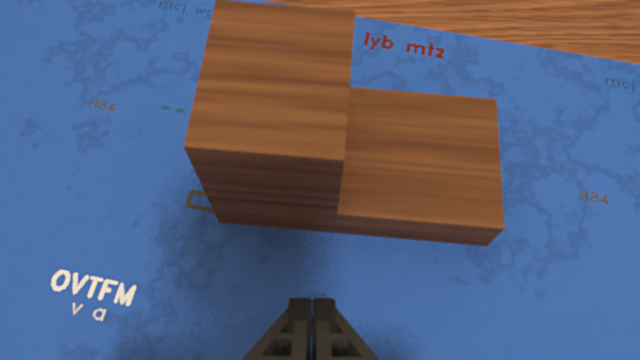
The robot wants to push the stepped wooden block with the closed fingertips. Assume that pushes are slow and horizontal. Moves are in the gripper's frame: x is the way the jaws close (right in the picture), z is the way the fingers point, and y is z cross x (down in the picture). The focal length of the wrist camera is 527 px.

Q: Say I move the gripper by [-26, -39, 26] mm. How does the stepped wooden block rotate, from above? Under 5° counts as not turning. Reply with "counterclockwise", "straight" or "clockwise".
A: clockwise

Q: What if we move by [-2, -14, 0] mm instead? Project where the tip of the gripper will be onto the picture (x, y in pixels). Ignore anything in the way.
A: [306, 262]
